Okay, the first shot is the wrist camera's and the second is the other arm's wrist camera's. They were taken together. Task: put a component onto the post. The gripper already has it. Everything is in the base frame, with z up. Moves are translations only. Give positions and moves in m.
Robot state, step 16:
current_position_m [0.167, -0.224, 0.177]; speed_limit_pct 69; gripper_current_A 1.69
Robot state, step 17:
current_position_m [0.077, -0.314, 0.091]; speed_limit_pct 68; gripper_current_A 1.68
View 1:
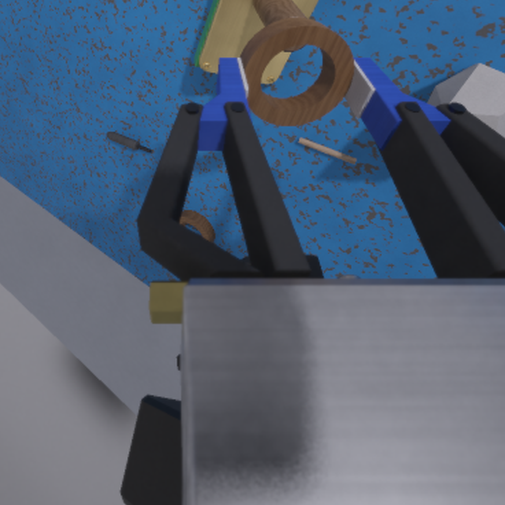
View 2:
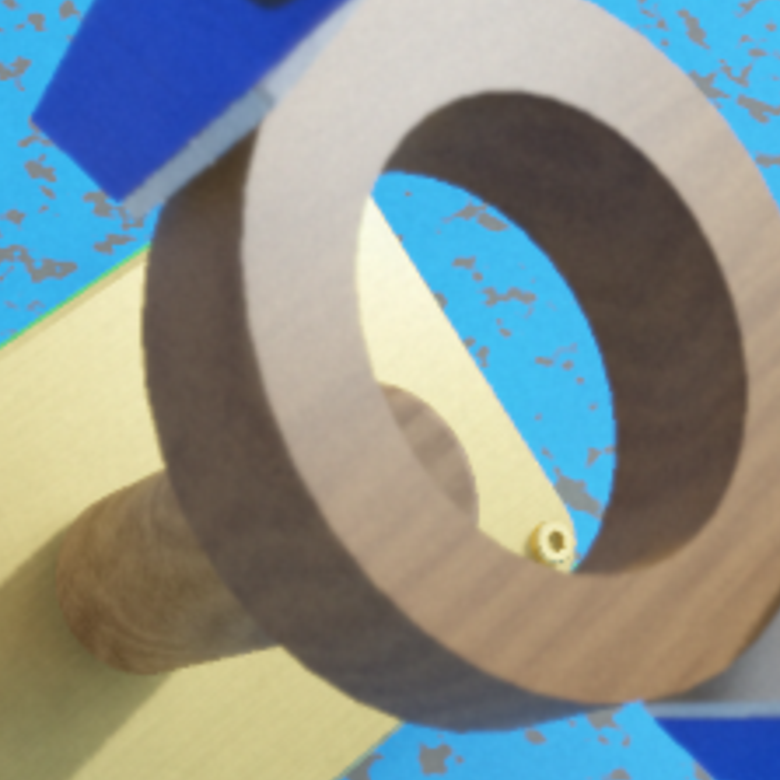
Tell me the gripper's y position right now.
-0.314

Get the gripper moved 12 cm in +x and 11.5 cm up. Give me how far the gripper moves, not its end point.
[0.120, 0.000, 0.115]

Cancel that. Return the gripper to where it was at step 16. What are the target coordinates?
[0.167, -0.224, 0.177]
